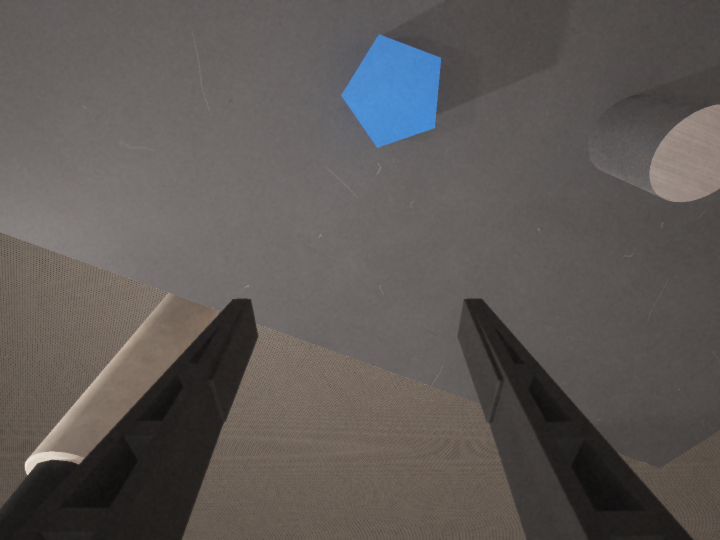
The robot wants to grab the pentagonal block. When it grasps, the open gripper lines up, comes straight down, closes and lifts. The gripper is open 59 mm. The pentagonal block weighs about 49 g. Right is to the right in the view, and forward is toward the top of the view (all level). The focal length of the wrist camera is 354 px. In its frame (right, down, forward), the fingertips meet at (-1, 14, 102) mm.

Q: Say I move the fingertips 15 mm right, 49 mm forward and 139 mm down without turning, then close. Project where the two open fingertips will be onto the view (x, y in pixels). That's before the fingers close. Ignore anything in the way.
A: (334, 92) and (440, 92)

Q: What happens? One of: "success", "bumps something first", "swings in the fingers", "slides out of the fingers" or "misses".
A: success
